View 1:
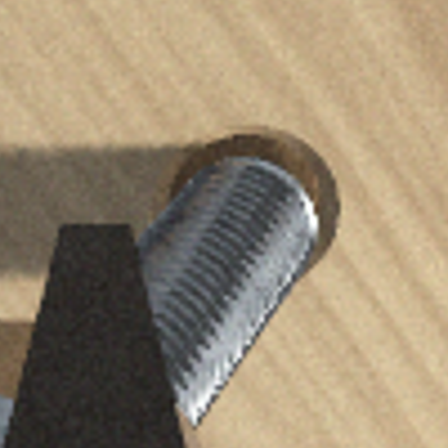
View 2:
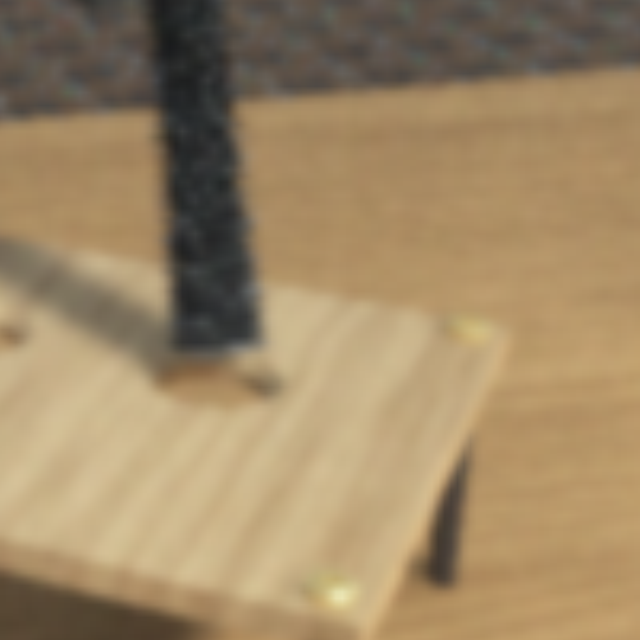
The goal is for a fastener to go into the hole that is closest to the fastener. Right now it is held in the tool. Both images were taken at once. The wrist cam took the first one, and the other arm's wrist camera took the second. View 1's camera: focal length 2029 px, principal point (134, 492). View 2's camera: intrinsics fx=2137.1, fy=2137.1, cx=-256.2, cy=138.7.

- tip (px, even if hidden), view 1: (249, 222)
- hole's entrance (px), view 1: (245, 213)
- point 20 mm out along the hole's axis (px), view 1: (256, 296)
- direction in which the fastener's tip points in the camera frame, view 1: [0.32, -0.46, 0.83]
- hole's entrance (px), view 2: (212, 377)
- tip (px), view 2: (220, 350)
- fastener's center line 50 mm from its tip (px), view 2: (186, 21)
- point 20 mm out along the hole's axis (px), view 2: (221, 254)
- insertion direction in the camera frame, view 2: [0.01, 0.95, 0.33]
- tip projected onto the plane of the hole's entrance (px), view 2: (218, 376)
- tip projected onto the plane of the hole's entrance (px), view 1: (247, 205)
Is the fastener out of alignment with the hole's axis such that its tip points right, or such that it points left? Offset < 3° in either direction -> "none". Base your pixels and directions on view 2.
right
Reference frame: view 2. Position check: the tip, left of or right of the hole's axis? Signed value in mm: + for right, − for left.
0.8
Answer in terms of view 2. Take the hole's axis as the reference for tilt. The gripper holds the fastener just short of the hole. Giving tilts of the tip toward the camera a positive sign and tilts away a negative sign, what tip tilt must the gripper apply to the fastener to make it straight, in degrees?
-17.5°
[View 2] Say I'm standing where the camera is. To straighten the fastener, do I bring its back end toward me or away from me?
Toward
